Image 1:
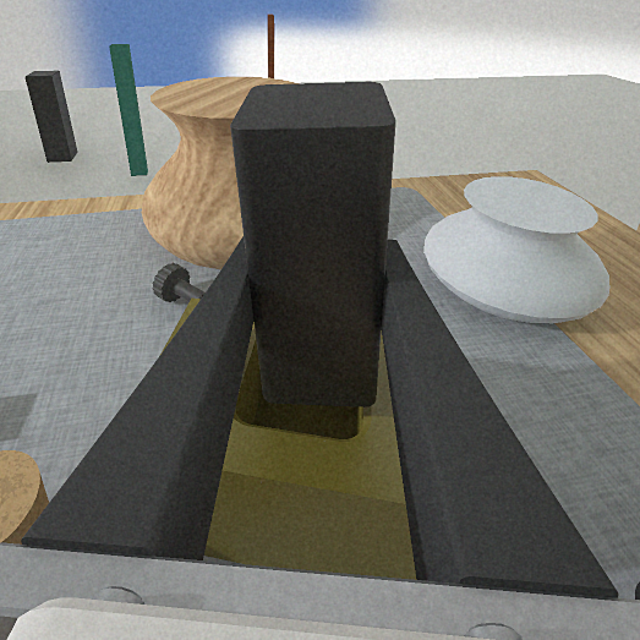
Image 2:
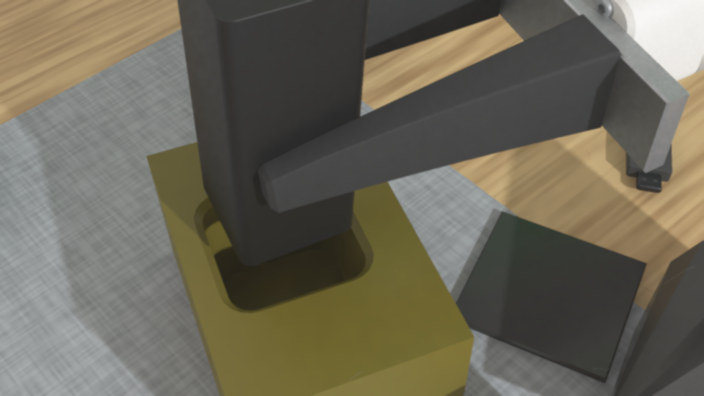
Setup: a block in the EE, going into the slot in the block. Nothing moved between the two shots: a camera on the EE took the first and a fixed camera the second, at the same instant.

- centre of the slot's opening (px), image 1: (304, 372)
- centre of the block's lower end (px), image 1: (319, 358)
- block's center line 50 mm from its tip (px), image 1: (316, 215)
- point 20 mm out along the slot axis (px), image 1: (306, 323)
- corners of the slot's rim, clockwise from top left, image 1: (259, 323), (365, 337), (363, 438), (229, 416)
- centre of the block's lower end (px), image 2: (277, 203)
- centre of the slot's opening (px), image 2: (282, 235)
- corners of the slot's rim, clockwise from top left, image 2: (196, 205), (323, 167), (373, 267), (234, 312)
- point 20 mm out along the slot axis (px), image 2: (276, 185)
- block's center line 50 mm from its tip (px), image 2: (271, 62)
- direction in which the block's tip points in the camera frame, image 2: [-0.05, 0.62, 0.79]
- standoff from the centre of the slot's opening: 8 mm
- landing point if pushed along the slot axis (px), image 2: (279, 222)
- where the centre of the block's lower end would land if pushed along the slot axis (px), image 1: (318, 376)

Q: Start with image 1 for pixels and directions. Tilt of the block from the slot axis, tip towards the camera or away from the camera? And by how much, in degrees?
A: away, 2°

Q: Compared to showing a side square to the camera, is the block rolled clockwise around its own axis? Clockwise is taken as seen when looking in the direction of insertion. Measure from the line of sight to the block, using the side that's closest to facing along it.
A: yes

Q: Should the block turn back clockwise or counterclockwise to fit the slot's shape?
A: clockwise

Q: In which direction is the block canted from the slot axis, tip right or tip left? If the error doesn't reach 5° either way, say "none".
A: none

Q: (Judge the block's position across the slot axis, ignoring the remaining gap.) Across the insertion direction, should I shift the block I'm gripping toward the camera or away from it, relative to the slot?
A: I should shift it away from the camera.

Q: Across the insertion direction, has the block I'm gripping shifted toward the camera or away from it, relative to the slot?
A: It has shifted toward the camera.
